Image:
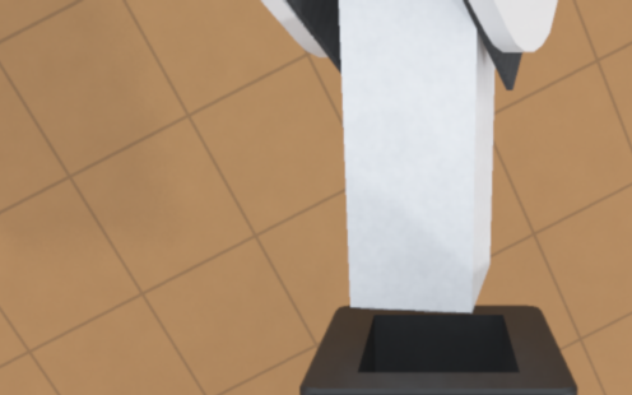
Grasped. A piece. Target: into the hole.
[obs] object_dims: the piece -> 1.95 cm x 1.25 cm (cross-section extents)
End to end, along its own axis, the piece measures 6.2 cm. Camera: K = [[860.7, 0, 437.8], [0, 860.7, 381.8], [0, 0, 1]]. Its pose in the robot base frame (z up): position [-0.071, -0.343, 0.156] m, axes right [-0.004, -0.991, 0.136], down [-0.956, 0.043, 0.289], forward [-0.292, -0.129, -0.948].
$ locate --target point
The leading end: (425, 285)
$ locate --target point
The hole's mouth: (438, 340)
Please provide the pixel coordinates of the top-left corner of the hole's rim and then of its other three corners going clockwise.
(374, 314), (503, 314), (519, 372), (357, 372)
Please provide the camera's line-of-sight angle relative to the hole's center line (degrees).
74 degrees
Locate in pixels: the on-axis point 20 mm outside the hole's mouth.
(438, 146)
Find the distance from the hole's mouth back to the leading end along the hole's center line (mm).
5 mm
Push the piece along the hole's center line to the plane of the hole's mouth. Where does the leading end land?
(426, 324)
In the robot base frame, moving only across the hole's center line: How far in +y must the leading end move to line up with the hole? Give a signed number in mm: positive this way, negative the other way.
-1
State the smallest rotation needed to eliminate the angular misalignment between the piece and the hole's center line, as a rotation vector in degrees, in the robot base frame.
[0, 3, 0]
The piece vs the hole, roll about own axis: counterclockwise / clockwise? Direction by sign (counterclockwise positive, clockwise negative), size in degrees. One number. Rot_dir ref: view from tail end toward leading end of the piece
-8
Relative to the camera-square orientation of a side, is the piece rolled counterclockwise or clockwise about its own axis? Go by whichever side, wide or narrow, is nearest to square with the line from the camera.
clockwise
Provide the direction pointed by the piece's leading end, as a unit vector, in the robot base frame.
[-1.00, -0.01, -0.09]
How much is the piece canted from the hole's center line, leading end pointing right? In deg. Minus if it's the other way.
0
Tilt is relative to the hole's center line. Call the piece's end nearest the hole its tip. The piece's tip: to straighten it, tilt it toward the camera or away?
Toward, by 3°.
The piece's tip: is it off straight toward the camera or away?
Away, by 3°.
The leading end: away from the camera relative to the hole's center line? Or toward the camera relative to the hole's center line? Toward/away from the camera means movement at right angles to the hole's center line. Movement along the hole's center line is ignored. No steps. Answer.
away
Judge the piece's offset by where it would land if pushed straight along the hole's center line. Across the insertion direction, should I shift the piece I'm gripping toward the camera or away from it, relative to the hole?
I should shift it toward the camera.
